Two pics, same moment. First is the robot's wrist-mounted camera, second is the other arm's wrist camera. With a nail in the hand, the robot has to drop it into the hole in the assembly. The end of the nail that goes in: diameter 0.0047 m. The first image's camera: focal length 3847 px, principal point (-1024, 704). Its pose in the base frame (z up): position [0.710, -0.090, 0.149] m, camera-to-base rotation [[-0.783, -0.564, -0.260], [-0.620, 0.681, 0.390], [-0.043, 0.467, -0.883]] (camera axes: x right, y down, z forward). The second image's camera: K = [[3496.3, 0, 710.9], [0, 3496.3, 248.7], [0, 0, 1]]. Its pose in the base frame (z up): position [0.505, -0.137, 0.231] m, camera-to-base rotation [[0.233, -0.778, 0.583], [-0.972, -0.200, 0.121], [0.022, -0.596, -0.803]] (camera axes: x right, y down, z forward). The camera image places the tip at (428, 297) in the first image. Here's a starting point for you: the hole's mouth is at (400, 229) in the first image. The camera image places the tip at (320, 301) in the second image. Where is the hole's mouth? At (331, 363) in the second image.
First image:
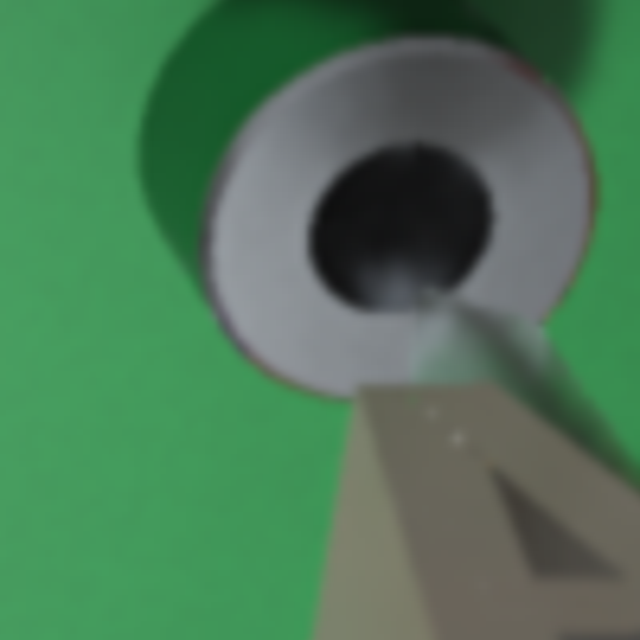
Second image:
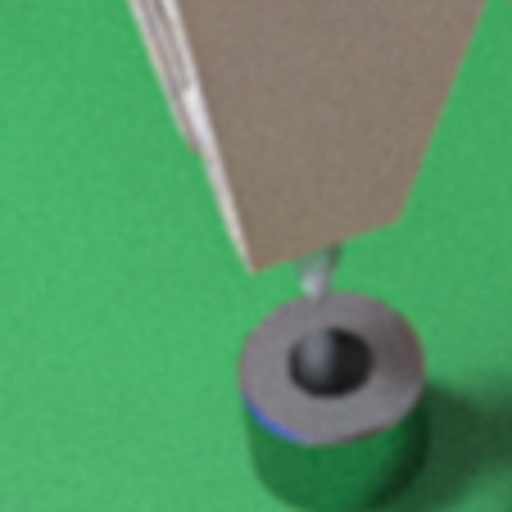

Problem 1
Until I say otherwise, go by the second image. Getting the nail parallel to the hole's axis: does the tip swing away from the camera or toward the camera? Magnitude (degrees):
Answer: Away, 2°
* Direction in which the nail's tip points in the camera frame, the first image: [0.08, -0.46, 0.88]
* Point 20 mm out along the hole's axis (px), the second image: (312, 199)
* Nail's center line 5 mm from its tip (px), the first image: (466, 353)
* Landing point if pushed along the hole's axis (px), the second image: (326, 353)
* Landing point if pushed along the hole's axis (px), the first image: (374, 228)
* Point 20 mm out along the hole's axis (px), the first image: (581, 457)

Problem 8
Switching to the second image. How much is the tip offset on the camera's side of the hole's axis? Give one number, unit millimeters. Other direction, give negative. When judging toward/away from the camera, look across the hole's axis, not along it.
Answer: -0.9

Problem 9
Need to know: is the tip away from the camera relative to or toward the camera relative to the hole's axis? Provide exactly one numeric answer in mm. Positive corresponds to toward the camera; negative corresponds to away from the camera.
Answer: -0.9
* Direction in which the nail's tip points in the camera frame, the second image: [-0.01, 0.63, 0.78]
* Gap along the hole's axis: 6.7 mm

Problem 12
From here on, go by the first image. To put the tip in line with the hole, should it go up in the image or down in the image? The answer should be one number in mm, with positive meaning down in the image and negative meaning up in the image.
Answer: 0.0
